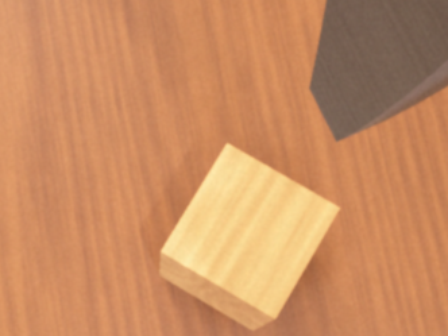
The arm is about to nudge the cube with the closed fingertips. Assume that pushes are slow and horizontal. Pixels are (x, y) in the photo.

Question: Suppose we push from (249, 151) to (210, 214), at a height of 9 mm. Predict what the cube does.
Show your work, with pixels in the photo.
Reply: In the photo, it goes mostly down.
The center of mass is at (241, 244). Projected to the push's height, it's at (235, 253).
The push's line passes left of the center of mass.
Pushing down, left of the center of mass, turns it counterclockwise.
Answer: It slides, and turns counterclockwise by about 30° (seen from above).
